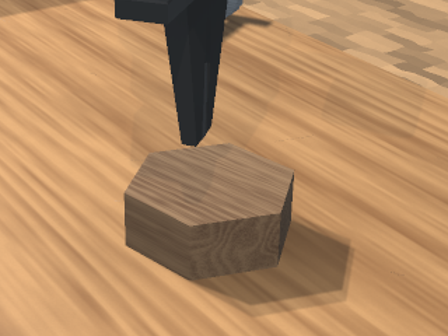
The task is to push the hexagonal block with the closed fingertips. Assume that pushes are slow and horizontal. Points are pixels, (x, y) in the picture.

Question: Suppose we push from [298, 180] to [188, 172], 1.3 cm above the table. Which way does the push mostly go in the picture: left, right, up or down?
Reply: left

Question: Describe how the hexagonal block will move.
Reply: It slides, and turns counterclockwise by about 30° (seen from above).
